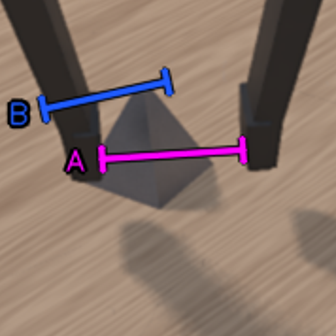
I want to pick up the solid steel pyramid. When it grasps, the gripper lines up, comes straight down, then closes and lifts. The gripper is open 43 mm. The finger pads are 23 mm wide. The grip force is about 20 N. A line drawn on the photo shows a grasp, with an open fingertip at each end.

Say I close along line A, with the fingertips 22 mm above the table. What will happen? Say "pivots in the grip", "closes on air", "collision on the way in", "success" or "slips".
closes on air
